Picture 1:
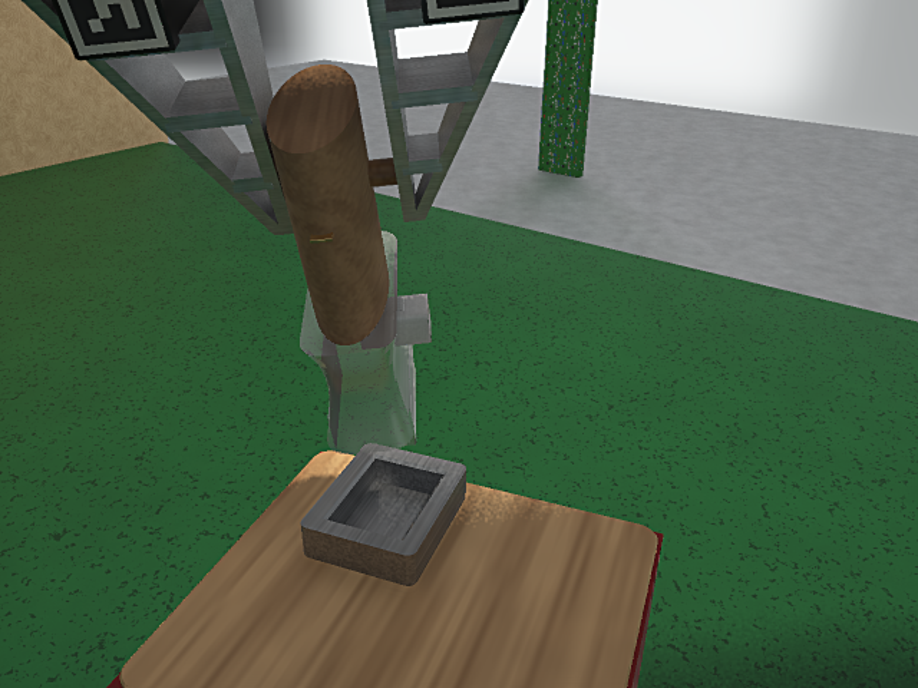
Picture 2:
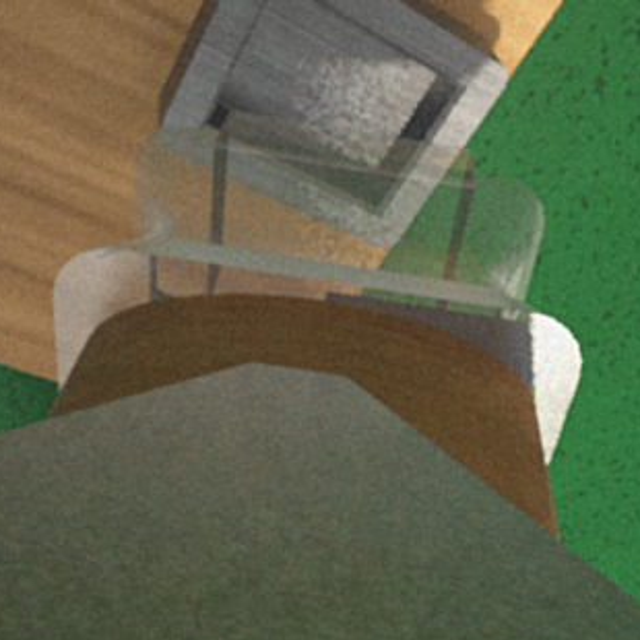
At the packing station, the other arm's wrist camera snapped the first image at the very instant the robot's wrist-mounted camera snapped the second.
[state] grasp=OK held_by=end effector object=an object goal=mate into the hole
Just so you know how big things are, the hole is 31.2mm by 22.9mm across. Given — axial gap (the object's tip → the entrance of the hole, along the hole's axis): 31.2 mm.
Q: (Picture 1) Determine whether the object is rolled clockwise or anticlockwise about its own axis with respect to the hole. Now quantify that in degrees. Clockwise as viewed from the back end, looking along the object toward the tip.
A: 23° anticlockwise

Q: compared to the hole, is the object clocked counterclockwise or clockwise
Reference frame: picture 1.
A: counterclockwise

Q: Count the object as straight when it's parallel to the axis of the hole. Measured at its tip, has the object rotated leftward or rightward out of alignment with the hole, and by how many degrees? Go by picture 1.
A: Rightward, 7°

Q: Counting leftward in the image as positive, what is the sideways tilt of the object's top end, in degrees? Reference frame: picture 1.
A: 7°

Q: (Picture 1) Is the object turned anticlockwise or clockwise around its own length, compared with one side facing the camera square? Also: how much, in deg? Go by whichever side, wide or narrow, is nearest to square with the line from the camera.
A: 10° clockwise

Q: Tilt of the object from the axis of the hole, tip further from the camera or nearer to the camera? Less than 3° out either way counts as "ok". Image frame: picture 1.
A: further

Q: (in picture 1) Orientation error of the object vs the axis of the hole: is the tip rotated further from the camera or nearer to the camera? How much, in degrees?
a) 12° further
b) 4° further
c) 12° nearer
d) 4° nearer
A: a

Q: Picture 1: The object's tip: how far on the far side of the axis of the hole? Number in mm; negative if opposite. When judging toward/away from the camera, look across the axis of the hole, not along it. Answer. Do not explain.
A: -3.6
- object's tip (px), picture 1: (378, 410)
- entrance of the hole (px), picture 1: (387, 493)
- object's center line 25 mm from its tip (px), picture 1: (363, 340)
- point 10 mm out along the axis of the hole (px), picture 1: (386, 466)
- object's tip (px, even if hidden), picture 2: (340, 207)
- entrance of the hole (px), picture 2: (333, 108)
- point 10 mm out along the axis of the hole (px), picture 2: (343, 140)
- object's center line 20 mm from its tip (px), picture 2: (329, 279)
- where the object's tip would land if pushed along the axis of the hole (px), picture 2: (310, 97)
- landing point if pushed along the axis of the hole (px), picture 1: (382, 502)
